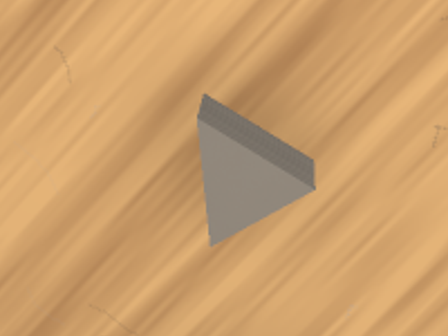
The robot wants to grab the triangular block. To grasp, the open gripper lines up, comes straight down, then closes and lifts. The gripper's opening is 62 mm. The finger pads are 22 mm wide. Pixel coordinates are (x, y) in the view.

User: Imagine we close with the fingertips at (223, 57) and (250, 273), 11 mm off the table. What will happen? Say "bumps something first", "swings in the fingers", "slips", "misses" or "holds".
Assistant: holds
